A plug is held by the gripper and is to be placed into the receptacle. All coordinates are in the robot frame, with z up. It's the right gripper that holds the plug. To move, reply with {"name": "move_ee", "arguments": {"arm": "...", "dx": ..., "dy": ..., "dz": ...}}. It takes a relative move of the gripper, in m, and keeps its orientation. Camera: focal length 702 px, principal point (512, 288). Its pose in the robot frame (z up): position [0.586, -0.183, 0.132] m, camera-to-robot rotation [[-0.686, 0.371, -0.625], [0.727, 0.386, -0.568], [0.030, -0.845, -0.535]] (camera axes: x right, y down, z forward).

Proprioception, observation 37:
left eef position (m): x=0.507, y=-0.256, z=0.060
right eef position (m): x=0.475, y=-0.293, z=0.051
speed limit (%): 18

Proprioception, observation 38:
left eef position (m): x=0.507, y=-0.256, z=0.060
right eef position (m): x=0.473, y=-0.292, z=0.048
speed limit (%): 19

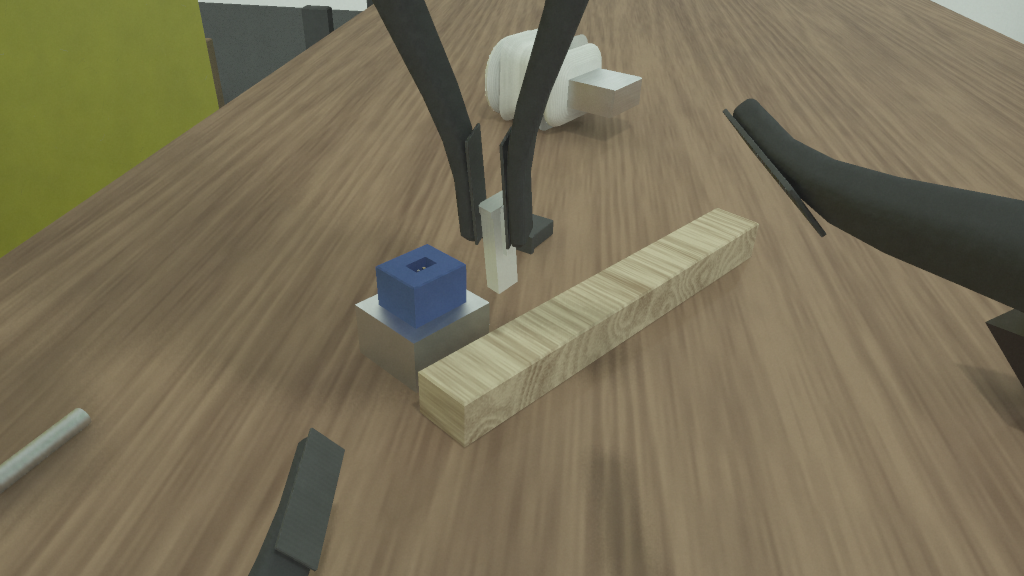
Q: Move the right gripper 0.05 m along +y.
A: {"name": "move_ee", "arguments": {"arm": "right", "dx": 0.000, "dy": 0.050, "dz": 0.000}}
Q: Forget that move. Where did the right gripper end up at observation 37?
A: x=0.475, y=-0.293, z=0.051
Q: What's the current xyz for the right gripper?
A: x=0.473, y=-0.292, z=0.048
